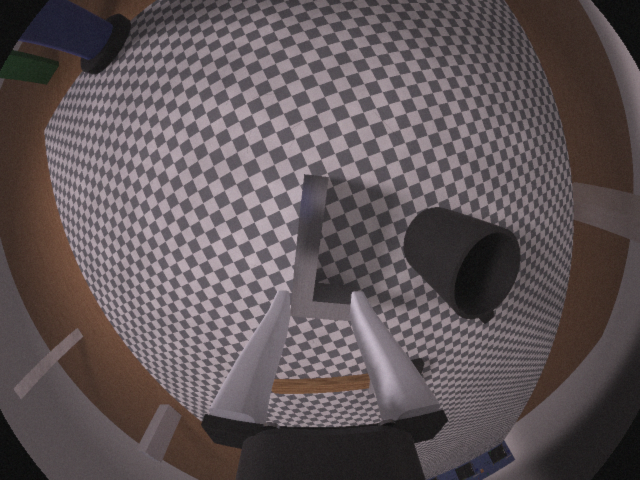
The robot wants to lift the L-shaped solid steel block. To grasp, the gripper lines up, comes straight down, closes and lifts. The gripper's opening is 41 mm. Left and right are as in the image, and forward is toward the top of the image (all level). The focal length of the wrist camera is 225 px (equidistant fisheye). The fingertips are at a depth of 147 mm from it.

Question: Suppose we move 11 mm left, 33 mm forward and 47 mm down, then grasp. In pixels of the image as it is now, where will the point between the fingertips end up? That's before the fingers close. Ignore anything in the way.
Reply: (305, 238)

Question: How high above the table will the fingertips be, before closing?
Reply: 13 mm

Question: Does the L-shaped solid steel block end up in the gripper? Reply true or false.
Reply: true
